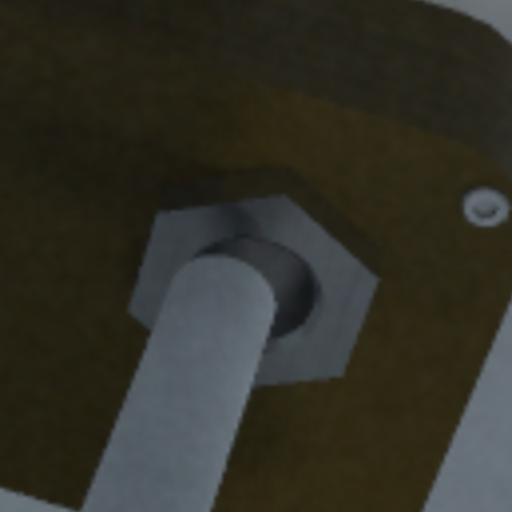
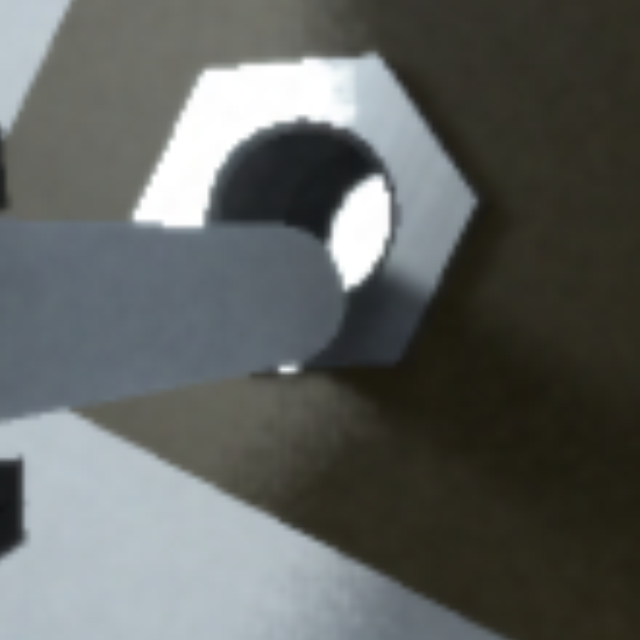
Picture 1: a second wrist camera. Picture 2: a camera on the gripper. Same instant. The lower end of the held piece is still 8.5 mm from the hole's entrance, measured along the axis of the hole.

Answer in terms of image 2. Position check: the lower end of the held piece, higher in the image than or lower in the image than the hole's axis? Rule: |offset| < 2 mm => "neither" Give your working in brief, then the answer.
Tip at (274, 296), hole at (300, 215)
Gap along the axis ≈ 8.5 mm
Pushed straight in, it lands at (304, 300)
Its miss has a component of 85.5 px down in the image
Scale that way ≈ 14.6 px/mm
Offset = 85.5 / 14.6 = 5.9 mm
Answer: Lower

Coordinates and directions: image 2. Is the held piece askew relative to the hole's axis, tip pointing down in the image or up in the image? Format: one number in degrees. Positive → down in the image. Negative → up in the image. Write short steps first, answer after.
Tip at (274, 296)
50 mm back along its center line: (104, 310)
If it were straight, that would be at (52, 261)
The difference has a component of 49.5 px down in the image
At about 18.88 px/mm, that's 49.5 / 18.88 = 2.6 mm
Its tail end leans asin(2.6 / 50) = 3° that way, so its tip points up in the image
Answer: -3

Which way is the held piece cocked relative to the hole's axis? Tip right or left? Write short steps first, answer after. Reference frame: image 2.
Tip at (274, 296)
50 mm back along its center line: (104, 310)
If it were straight, that would be at (52, 261)
The difference has a component of 51.2 px right
At about 18.22 px/mm, that's 51.2 / 18.22 = 2.8 mm
Its tail end leans asin(2.8 / 50) = 3° that way, so its tip points left
Answer: Left
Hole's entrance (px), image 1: (250, 295)
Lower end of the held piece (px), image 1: (222, 299)
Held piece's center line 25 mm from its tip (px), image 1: (160, 473)
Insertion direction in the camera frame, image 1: [0.25, -0.51, 0.82]
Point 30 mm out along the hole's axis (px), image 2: (186, 186)
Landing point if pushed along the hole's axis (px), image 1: (234, 244)

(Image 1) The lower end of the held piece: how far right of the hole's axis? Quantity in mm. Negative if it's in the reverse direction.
-2.4

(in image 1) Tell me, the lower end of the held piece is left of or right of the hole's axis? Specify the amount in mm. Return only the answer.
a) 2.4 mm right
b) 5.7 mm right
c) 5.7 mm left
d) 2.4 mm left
d
